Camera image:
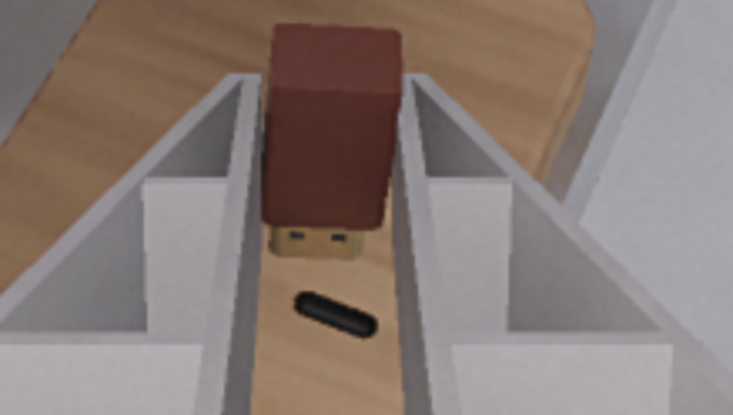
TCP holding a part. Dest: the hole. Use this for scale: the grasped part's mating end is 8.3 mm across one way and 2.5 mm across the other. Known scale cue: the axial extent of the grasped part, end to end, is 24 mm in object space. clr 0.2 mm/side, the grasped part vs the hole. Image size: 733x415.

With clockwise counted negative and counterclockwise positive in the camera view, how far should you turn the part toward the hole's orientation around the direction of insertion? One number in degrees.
-24.0°

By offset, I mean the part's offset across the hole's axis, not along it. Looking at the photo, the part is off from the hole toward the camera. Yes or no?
Yes

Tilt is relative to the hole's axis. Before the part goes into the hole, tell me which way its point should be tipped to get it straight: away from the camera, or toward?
Away

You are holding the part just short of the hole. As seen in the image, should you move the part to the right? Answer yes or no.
Yes

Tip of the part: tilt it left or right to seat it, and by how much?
Right by 4.2°

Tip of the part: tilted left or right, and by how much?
Left by 4.2°
